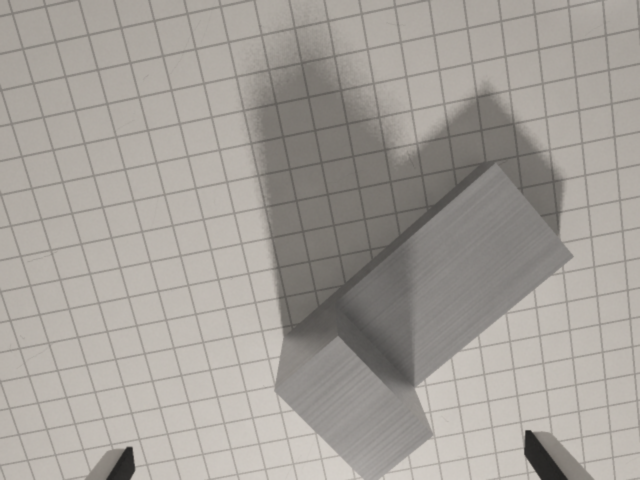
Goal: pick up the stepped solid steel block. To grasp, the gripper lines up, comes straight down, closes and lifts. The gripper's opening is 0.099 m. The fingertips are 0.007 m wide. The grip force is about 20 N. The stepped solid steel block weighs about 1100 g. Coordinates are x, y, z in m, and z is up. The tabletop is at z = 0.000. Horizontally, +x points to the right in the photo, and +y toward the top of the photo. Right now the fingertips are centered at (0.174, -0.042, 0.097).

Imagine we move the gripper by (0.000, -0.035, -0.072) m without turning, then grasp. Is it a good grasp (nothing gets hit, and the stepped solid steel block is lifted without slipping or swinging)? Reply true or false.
false
